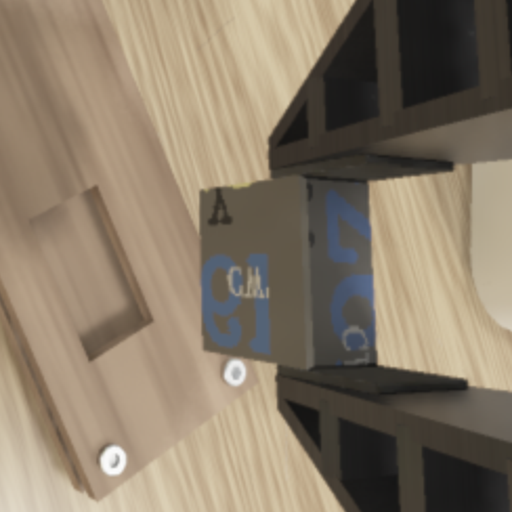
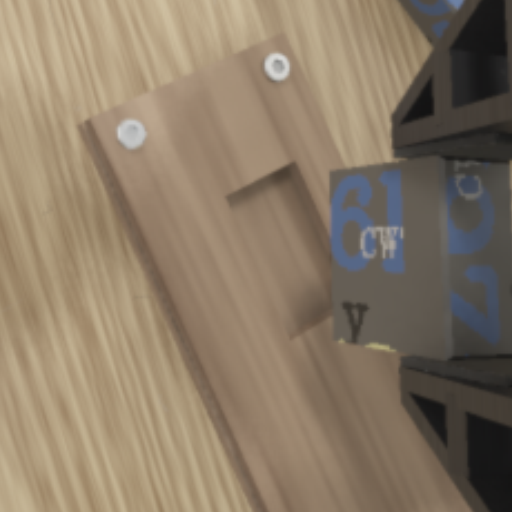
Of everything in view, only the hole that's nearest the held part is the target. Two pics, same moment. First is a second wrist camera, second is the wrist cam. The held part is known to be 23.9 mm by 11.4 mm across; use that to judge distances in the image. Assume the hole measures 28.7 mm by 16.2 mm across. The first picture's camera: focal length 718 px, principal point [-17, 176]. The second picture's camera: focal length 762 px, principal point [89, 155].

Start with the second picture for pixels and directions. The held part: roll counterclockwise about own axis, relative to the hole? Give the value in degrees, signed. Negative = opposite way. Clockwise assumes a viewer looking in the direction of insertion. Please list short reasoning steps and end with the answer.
Across its leading end, its midline runs from [359, 177] to [363, 334]
Matched to the hole, that would run from [330, 183] to [391, 325]
So it's rolled about 27° clockwise
Answer: -27
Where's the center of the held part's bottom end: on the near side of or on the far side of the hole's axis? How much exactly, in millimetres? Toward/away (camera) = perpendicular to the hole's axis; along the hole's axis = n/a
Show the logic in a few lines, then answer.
The second picture: leading end at [361, 255], hole at [293, 249]
The first picture: leading end at [229, 269], hole at [93, 272]
Let g be the gap along the axis, d the offset away from the second picture's camera, and s the offset downward in the second picture
s ≈ 0.9 mm
In the second picture it looks 9.6 mm out along the axis: 0.52 g + 0.85 d - 0.01 s = 9.6
In the first picture it looks 20.6 mm out along the axis: 0.53 g - 0.85 d - 0.03 s = 20.6
Solving: g = 28.8 mm, d = -6.3 mm
Answer: near side, 6.3 mm
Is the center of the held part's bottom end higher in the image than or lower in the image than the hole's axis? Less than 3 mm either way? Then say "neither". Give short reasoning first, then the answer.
Leading end at [361, 255], hole at [293, 249]
Gap along the axis ≈ 28.8 mm
Pushed straight in, it lands at [262, 254]
Its miss has a component of 5.1 px toward the bottom of the picture
Scale that way ≈ 5.52 px/mm
Offset = 5.1 / 5.52 = 0.9 mm
Answer: neither
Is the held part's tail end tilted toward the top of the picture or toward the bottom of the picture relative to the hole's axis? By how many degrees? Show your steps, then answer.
Leading end at [361, 255]
20 mm back along its center line: [472, 256]
If it were straight, that would be at [465, 256]
The difference has a component of 0.8 px toward the bottom of the picture
At about 8.37 px/mm, that's 0.8 / 8.37 = 0.1 mm
Its tail end leans asin(0.1 / 20) = 0° that way
Answer: 0 deg
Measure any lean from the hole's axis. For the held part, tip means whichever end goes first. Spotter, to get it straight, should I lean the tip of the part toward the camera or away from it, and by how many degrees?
Away from the camera, 3°
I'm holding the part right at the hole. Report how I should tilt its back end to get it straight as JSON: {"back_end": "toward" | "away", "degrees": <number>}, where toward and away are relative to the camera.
{"back_end": "toward", "degrees": 3}
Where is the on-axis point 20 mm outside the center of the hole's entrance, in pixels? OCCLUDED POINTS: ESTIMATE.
[360, 248]
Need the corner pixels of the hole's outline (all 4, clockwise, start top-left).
[225, 196], [295, 160], [358, 299], [290, 340]
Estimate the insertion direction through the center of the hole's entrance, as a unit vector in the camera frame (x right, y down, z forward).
[-0.28, 0.12, 0.95]
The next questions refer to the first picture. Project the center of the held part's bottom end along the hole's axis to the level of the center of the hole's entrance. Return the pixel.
[121, 267]
